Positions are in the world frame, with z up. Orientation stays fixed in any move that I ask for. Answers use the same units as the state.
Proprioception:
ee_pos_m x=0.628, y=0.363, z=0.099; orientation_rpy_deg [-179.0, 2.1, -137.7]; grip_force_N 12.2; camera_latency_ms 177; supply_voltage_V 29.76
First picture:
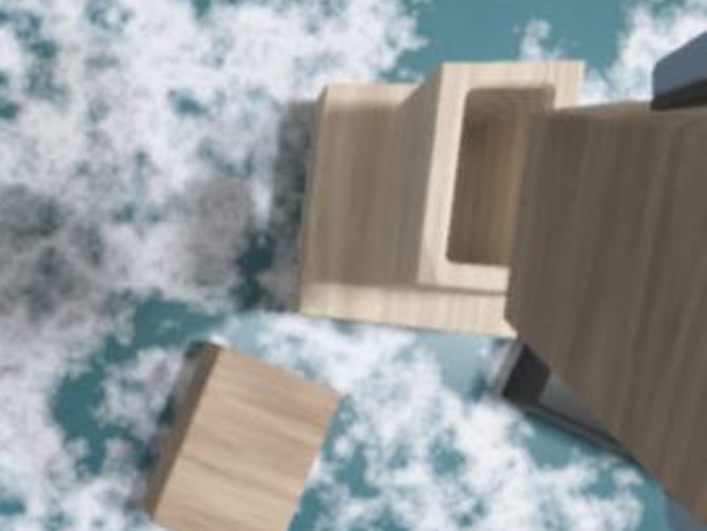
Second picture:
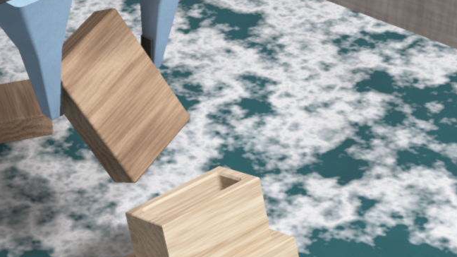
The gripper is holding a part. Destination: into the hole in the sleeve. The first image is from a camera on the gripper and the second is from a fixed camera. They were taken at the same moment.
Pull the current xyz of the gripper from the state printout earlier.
x=0.628, y=0.363, z=0.099
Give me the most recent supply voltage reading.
29.76 V
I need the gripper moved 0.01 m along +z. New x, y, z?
x=0.628, y=0.363, z=0.109
